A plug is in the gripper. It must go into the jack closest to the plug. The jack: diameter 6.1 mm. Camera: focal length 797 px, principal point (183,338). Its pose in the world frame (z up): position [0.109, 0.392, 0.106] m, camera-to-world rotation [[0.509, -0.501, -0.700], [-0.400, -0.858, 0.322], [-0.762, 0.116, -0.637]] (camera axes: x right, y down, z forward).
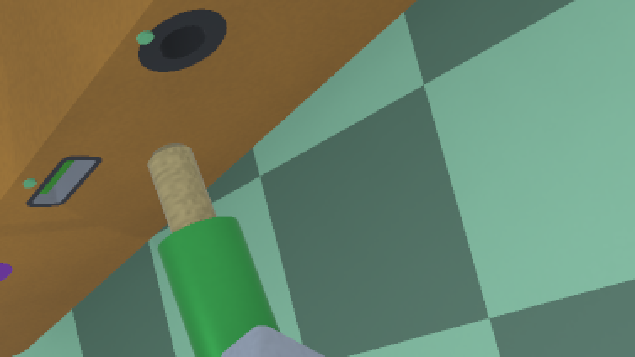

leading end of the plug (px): (167,151)
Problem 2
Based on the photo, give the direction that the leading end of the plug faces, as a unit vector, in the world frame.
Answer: [0.16, 0.99, 0.01]
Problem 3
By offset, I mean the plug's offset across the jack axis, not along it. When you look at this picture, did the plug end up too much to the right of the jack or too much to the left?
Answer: left
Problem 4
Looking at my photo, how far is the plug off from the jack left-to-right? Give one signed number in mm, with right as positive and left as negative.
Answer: -6.4 mm
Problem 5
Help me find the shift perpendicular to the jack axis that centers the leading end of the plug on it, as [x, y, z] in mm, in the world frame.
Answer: [3.1, -0.4, -5.9]
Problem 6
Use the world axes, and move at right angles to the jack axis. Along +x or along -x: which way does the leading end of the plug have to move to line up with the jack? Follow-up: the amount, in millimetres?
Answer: +x, 3.1 mm
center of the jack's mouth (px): (182,42)
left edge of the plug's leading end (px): (152,158)
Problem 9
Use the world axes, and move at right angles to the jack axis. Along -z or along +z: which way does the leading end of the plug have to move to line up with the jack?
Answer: -z
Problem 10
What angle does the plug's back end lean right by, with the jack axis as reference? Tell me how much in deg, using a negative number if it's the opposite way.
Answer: -1
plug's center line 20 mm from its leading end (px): (224,308)
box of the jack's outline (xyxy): [159, 25, 206, 58]
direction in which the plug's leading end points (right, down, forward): [-0.32, -0.92, 0.20]
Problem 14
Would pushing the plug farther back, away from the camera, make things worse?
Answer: No
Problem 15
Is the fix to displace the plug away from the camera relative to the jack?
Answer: Yes
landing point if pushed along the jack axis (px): (130,53)
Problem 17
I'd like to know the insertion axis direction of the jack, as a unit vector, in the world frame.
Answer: [0.13, 0.99, 0.00]
